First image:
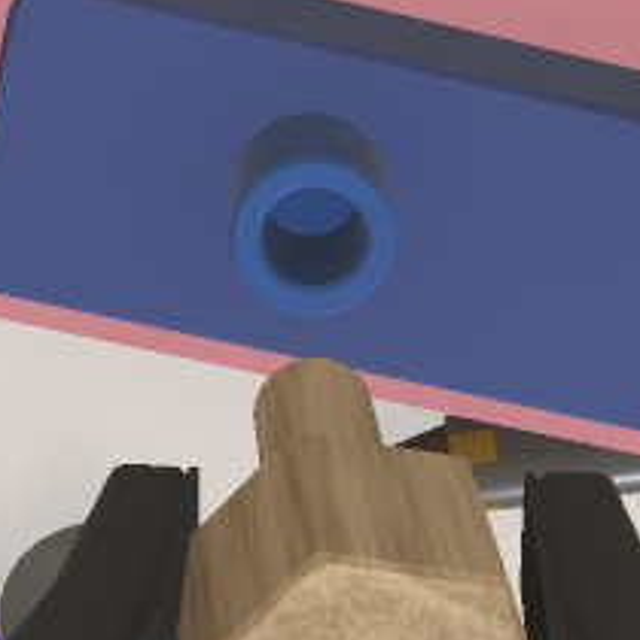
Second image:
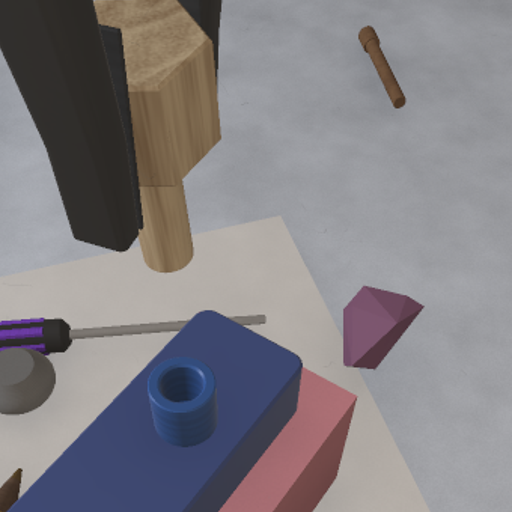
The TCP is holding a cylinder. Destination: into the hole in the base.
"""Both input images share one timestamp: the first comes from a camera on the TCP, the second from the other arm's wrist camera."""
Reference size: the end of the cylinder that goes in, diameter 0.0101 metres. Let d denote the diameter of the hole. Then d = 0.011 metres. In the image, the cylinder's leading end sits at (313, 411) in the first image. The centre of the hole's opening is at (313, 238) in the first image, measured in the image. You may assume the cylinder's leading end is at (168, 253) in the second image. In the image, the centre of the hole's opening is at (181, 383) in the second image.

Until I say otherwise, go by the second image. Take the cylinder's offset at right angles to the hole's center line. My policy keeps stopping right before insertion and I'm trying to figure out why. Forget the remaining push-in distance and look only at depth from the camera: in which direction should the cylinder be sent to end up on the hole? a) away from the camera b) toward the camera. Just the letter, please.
b
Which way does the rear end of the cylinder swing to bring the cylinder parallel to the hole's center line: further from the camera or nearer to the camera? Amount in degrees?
2.5 deg further
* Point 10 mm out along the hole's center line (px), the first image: (315, 272)
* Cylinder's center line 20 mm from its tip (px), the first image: (337, 532)
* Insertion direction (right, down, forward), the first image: [-0.05, -0.27, 0.96]
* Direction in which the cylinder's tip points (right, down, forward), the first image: [-0.12, -0.30, 0.95]
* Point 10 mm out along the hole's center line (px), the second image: (178, 358)
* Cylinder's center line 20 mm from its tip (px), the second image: (151, 172)
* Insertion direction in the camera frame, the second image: [0.02, 0.54, 0.84]
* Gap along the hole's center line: 42.7 mm
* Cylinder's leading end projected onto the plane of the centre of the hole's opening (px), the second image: (183, 380)
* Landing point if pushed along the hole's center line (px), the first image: (303, 238)
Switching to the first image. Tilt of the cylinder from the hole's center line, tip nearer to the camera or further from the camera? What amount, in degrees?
2.2 deg nearer
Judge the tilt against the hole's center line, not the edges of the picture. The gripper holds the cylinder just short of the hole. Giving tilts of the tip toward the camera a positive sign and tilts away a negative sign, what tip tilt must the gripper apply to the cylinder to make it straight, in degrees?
-2.2°
